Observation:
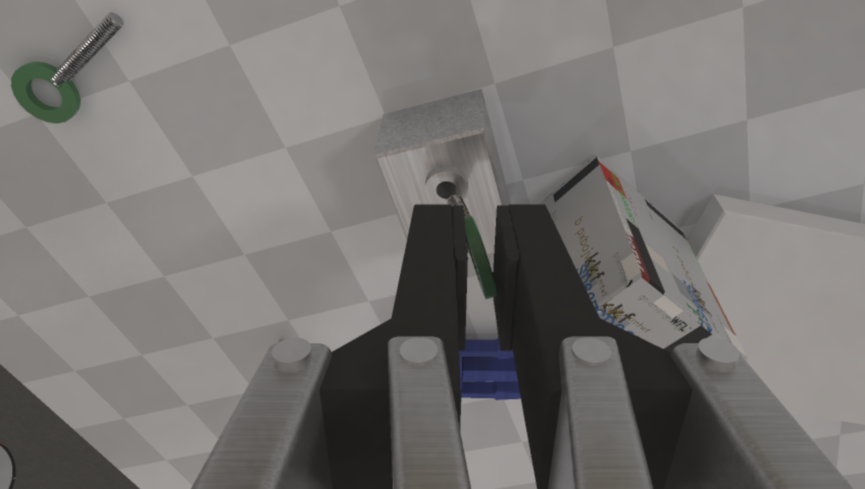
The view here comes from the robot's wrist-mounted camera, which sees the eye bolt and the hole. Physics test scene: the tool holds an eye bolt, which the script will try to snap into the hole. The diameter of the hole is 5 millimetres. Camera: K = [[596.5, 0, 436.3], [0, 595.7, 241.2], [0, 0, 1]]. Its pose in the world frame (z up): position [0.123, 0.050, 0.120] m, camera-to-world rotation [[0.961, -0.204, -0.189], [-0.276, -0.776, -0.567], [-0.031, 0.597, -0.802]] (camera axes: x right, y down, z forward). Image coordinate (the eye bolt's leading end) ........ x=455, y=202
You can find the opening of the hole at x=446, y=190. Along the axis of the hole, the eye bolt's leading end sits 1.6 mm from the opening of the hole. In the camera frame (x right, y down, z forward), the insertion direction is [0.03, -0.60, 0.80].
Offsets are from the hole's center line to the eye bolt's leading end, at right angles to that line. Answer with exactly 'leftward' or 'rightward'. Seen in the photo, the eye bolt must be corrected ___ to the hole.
leftward
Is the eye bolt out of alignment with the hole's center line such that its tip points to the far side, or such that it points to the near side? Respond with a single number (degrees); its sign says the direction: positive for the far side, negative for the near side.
13
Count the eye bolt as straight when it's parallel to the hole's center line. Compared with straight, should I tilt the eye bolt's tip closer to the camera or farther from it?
Closer to the camera.
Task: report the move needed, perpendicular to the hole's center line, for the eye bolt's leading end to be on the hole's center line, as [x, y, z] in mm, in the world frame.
[-1.4, 2.9, 0.0]
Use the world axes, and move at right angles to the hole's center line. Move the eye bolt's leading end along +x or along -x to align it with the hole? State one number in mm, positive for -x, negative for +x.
1
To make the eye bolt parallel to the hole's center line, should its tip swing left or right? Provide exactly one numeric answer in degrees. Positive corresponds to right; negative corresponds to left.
8
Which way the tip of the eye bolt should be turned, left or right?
It should be turned to the right.
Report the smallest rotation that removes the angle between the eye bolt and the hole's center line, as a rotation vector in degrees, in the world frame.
[10, -12, 0]
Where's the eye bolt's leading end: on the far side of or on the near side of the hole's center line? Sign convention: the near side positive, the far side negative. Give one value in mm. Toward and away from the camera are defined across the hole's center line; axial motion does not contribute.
-2
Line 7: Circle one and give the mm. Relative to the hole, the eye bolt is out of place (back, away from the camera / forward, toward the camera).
Back, away from the camera, 2 mm
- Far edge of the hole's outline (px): x=446, y=199
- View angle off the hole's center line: 32 degrees
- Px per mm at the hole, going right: 4.2
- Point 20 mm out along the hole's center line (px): x=444, y=239
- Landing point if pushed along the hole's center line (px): x=455, y=198
